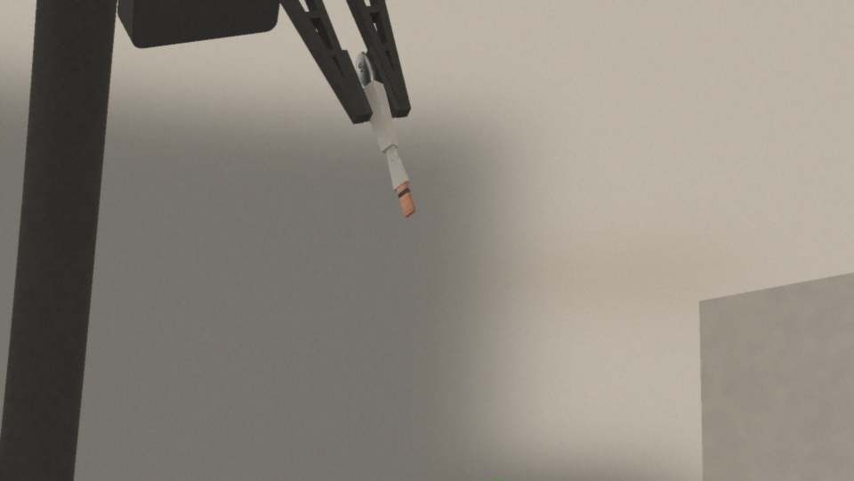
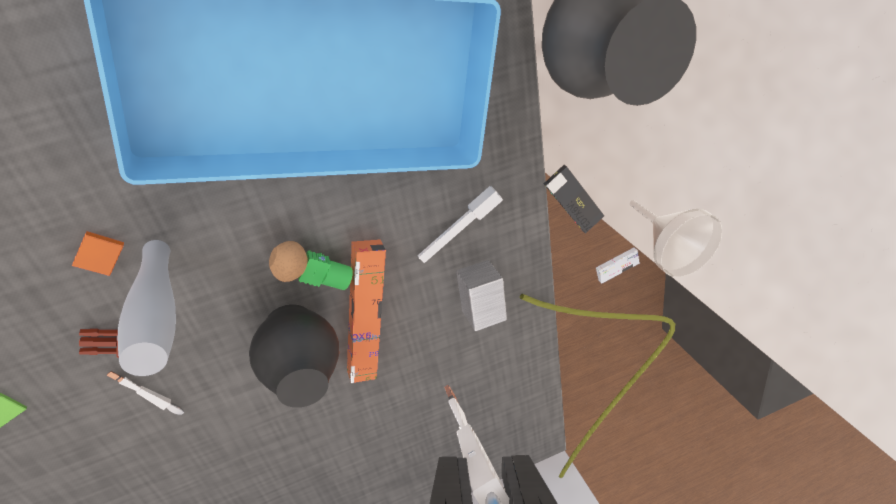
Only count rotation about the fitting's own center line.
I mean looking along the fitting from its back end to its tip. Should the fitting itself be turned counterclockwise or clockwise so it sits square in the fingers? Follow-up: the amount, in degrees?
Clockwise, 30°
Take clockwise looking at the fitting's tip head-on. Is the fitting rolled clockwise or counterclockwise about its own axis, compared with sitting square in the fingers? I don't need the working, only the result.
Clockwise
